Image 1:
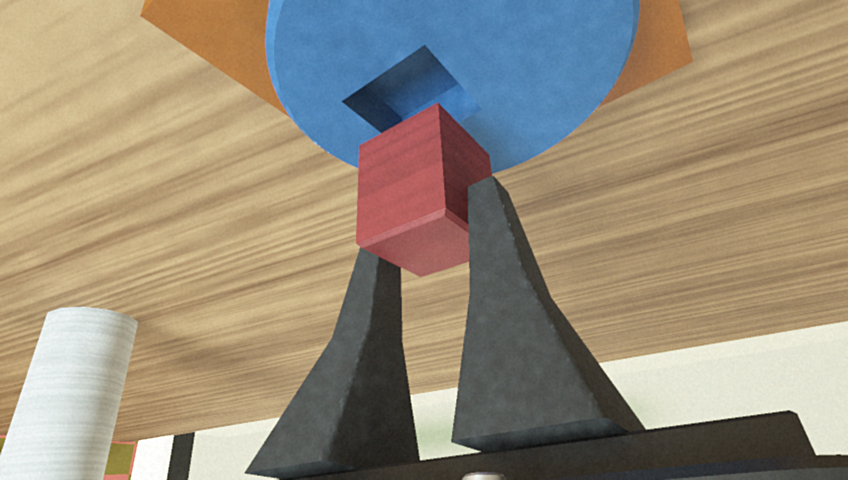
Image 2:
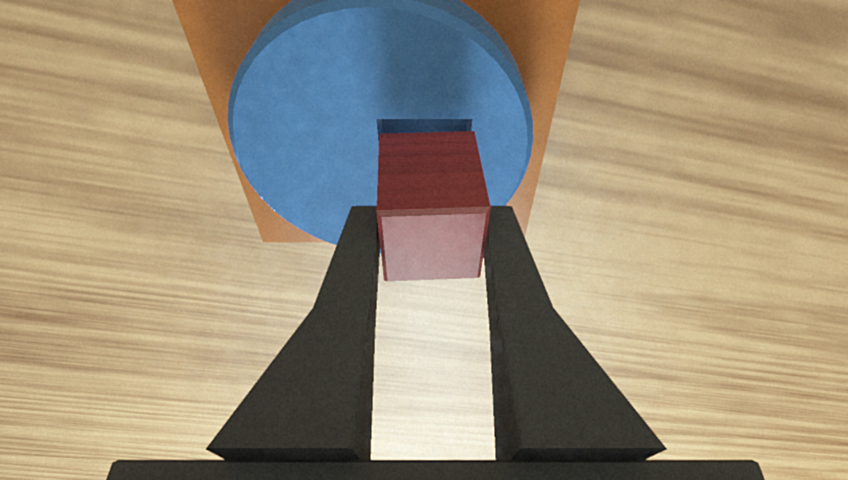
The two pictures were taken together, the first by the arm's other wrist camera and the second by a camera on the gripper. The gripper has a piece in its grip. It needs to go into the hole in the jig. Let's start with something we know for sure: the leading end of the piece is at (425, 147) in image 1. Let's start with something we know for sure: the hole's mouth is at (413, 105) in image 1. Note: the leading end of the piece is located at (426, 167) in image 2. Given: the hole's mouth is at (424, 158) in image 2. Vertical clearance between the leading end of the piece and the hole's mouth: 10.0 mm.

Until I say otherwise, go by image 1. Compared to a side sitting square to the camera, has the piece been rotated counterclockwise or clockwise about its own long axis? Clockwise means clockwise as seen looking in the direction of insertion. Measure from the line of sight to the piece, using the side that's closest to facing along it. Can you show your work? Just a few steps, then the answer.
Across its leading end, its midline runs from (392, 163) to (461, 129)
Square to the camera, that would run from (383, 149) to (468, 144)
So it's rolled about 34° counterclockwise
Answer: counterclockwise
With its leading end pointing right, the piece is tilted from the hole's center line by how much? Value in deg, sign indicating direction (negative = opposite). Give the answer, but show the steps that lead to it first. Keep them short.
Leading end at (425, 147)
20 mm back along its center line: (429, 218)
If it were straight, that would be at (433, 217)
The difference has a component of 4.1 px left
At about 4.53 px/mm, that's 4.1 / 4.53 = 0.9 mm
Its back end leans asin(0.9 / 20) = 3° that way, so its leading end points right
Answer: 3
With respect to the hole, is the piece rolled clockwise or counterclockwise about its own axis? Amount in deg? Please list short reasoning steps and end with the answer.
Across its leading end, its midline runs from (392, 163) to (461, 129)
Matched to the hole, that would run from (392, 163) to (461, 129)
So it's rolled about 0°
Answer: 0°
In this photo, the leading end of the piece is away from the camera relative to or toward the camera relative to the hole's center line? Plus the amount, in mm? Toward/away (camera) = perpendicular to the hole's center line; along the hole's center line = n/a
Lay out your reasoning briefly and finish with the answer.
Image 1: leading end at (425, 147), hole at (413, 105)
Image 2: leading end at (426, 167), hole at (424, 158)
Let g be the gap along the axis, d the offset away from image 1's camera, and s the offset to the right in image 1
s ≈ 1.9 mm
In image 1 it looks 9.9 mm out along the axis: 0.71 g + 0.71 d - 0.01 s = 9.9
In image 2 it looks 2.4 mm out along the axis: 0.59 g - 0.68 d - 0.43 s = 2.4
Solving: g = 10.0 mm, d = 4.0 mm
Answer: 4.0 mm away
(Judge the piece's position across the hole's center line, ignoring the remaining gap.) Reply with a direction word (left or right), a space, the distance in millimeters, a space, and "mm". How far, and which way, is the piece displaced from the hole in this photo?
right 1.9 mm
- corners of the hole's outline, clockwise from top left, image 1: (341, 101), (424, 44), (482, 109), (404, 152)
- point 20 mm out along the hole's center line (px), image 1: (420, 171)
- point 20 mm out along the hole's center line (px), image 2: (424, 207)
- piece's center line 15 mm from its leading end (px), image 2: (429, 208)
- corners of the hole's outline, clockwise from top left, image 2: (376, 119), (472, 119), (466, 192), (382, 192)
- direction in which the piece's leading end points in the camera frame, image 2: [-0.05, -0.73, 0.68]
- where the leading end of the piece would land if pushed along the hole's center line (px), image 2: (426, 144)
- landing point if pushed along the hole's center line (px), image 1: (422, 116)
